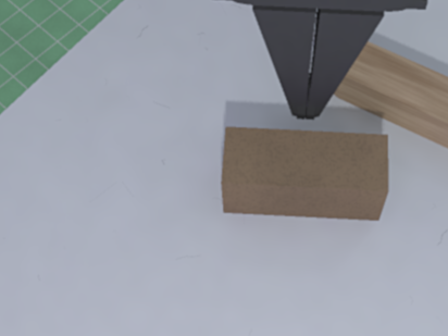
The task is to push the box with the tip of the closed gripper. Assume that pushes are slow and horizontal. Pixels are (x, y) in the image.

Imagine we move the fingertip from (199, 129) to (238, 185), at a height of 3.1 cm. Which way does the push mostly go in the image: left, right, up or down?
down

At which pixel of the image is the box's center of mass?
(303, 174)

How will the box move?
It slides, and turns counterclockwise by about 20° (seen from above).
